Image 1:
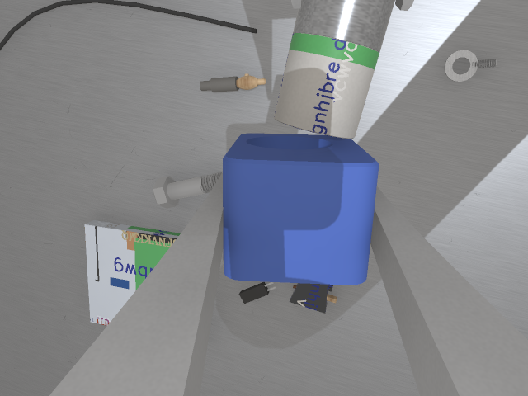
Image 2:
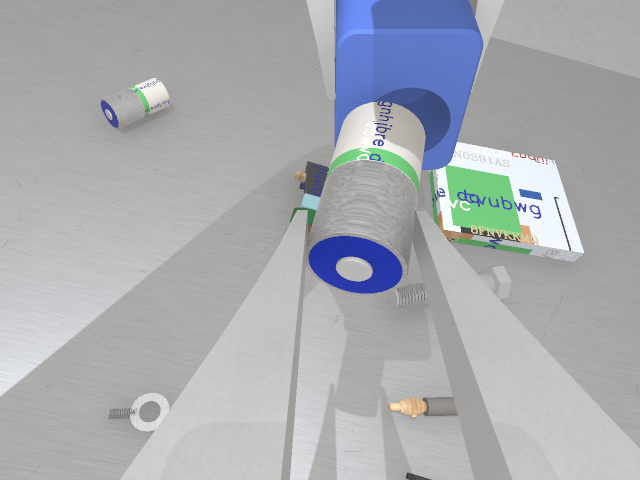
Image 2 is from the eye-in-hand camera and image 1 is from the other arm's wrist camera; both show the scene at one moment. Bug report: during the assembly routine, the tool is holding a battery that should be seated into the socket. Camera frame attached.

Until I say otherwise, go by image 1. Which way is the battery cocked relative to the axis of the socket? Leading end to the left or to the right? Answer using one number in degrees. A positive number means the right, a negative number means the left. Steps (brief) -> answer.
Leading end at (313, 128)
30 mm back along its center line: (340, 26)
If it were straight, that would be at (319, 24)
The difference has a component of 20.5 px to the right
At about 3.46 px/mm, that's 20.5 / 3.46 = 5.9 mm
Its tail end leans asin(5.9 / 30) = 11° that way, so its leading end points to the left
Answer: -11
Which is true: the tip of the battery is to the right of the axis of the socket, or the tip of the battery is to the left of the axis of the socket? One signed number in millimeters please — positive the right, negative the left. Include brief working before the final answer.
Leading end at (313, 128), socket at (289, 142)
Gap along the axis ≈ 4.5 mm
Pushed straight in, it lands at (312, 142)
Its miss has a component of 23.5 px to the right
Scale that way ≈ 3.18 px/mm
Offset = 23.5 / 3.18 = 7.4 mm
Answer: 7.4
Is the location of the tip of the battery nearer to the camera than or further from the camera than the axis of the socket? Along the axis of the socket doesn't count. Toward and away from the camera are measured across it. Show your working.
Image 1: leading end at (313, 128), socket at (289, 142)
Image 2: leading end at (382, 136), socket at (405, 125)
Let g be the gap along the axis, d the offset away from image 1's camera, and s the offset to the right in image 1
s ≈ 7.4 mm
In image 1 it looks 4.6 mm out along the axis: 0.99 g + 0.15 d = 4.6
In image 2 it looks 2.2 mm out along the axis: 0.64 g + 0.74 d - 0.22 s = 2.2
Solving: g = 4.4 mm, d = 1.3 mm
Answer: further
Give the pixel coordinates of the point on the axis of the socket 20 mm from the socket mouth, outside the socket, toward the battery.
(292, 75)
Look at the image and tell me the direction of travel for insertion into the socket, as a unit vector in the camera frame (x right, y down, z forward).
[-0.02, 0.96, 0.29]
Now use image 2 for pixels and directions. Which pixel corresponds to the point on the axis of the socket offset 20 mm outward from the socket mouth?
(412, 170)
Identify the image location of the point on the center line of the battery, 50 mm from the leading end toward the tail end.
(354, 267)
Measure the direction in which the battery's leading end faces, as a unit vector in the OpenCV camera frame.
[0.22, -0.77, 0.60]
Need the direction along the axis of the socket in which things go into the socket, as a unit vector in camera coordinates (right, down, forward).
[0.02, -0.79, 0.61]
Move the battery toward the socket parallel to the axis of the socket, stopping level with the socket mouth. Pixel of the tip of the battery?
(381, 127)
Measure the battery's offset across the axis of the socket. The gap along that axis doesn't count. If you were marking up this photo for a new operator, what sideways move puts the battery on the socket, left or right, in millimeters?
Right, 7.5 mm
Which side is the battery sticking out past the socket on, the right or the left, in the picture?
left
